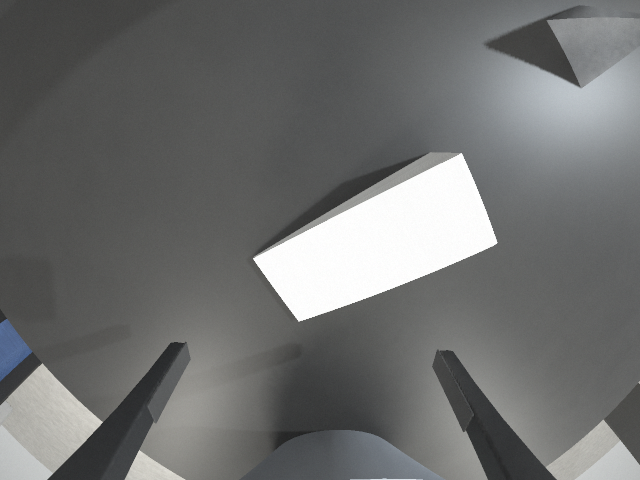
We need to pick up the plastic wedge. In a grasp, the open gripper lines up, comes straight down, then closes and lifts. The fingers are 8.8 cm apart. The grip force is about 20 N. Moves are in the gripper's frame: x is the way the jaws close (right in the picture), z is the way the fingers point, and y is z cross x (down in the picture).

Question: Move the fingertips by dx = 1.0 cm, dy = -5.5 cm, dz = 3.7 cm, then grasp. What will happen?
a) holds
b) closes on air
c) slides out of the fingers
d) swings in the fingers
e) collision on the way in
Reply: e

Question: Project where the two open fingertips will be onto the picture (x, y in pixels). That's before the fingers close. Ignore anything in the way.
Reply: (232, 182) and (445, 191)

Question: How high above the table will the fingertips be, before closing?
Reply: 0.5 cm

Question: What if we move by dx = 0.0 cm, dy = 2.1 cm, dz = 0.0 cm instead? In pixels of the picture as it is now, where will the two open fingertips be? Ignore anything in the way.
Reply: (199, 390) and (422, 397)

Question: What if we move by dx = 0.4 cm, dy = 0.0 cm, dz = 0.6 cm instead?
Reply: (203, 343) and (438, 348)

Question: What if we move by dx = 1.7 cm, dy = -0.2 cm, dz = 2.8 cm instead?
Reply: (247, 311) and (448, 313)

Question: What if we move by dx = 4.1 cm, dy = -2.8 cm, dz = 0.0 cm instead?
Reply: (304, 287) and (543, 285)
